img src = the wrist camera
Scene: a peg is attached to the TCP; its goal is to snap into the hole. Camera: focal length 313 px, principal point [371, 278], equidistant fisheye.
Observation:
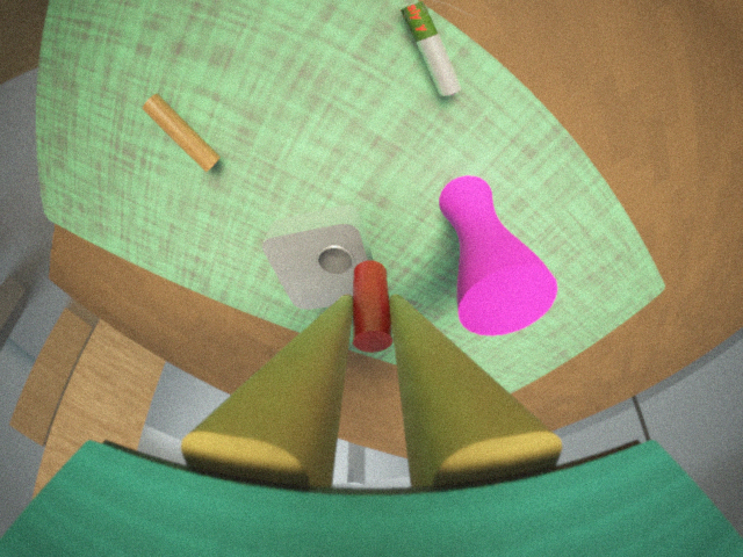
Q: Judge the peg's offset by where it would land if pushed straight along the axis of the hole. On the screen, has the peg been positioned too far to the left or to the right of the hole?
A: It has been positioned too far to the right.

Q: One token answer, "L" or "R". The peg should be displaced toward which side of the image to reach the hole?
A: L

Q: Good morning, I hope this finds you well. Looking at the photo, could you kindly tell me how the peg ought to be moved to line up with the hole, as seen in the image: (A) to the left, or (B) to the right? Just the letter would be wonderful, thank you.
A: A

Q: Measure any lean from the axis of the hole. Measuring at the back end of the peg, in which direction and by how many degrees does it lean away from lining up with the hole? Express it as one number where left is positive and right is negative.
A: -2°
